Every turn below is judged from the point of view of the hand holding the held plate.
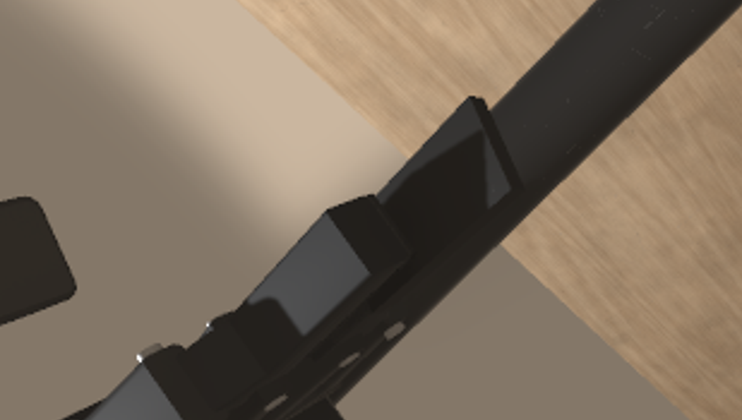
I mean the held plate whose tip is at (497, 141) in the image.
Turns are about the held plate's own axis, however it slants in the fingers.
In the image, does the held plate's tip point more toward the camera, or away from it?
toward
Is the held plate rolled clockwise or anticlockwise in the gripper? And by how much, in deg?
anticlockwise, 20°
